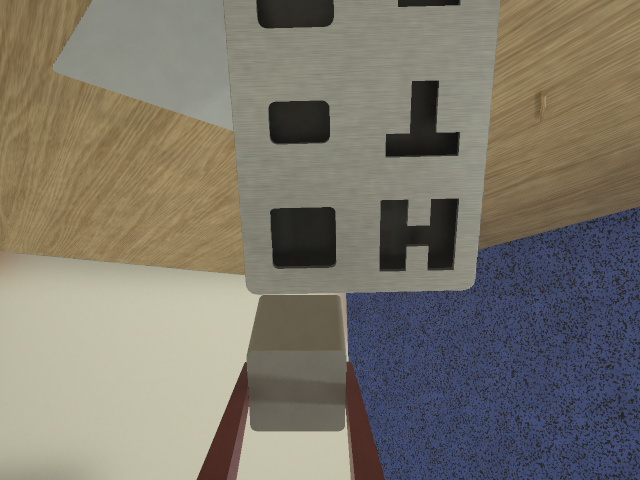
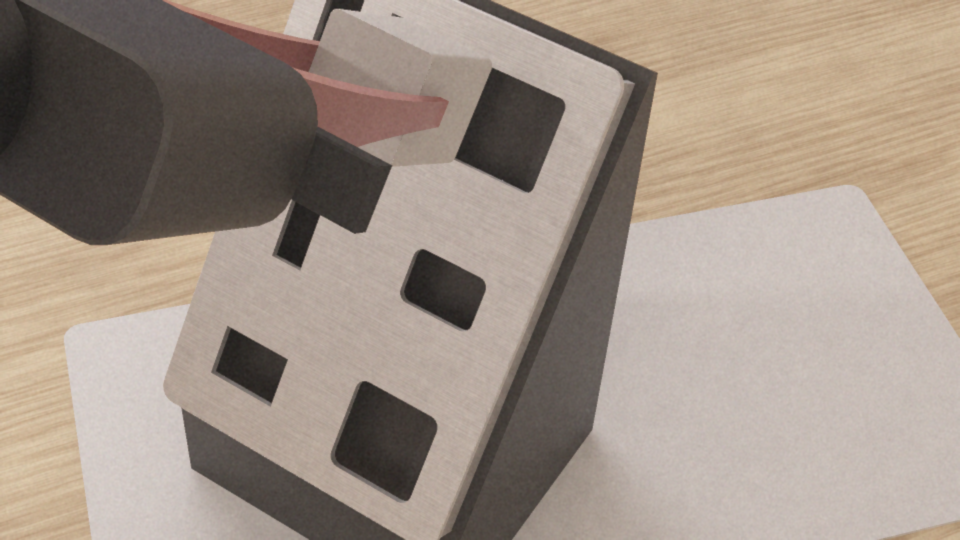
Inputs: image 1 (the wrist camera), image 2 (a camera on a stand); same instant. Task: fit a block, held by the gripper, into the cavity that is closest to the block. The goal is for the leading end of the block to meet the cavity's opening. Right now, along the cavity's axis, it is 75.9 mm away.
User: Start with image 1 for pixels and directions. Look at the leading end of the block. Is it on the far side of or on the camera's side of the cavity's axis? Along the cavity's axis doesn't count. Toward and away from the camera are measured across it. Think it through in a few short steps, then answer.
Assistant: Image 1: leading end at (300, 330), cavity at (303, 238)
Image 2: leading end at (425, 90), cavity at (505, 129)
Let g be the gap along the axis, d the offset away from image 1's camera, and s the offset to the right in image 1
s ≈ 1.4 mm
In image 1 it looks 39.8 mm out along the axis: 0.36 g + 0.93 d - 0.01 s = 39.8
In image 2 it looks 24.3 mm out along the axis: 0.39 g - 0.45 d + 0.8 s = 24.3
Solving: g = 75.2 mm, d = 13.7 mm
Answer: Far side
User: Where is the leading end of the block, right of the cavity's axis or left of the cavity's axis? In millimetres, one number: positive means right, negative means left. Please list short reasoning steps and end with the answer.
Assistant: Leading end at (300, 330), cavity at (303, 238)
Gap along the axis ≈ 75.9 mm
Pushed straight in, it lands at (304, 260)
Its miss has a component of 2.4 px right
Scale that way ≈ 1.77 px/mm
Offset = 2.4 / 1.77 = 1.4 mm
Answer: 1.4
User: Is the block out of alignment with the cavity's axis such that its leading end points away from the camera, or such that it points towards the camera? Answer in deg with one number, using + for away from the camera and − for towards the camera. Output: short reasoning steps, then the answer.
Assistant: If it were straight, the block would be seen about 31° from end-on
It's seen about 31° from end-on
Its rear end leans 31 - 31 = 0°
Answer: 0
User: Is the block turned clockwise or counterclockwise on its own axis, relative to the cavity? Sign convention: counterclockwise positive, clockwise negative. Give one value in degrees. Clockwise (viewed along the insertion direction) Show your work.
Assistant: Across its leading end, its midline runs from (260, 330) to (340, 330)
Matched to the cavity, that would run from (260, 331) to (340, 329)
So it's rolled about 1° clockwise
Answer: -1
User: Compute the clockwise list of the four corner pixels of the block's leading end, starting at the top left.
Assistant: (258, 294), (341, 294), (340, 364), (261, 364)
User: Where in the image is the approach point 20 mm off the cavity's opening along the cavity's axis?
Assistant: (302, 252)
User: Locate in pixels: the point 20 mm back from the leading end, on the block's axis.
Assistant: (299, 357)
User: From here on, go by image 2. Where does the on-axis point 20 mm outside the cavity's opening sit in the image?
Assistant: (483, 129)
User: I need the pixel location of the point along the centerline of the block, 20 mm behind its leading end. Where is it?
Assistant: (396, 89)
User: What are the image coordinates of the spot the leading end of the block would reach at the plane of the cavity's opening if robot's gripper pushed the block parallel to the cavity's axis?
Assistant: (519, 93)
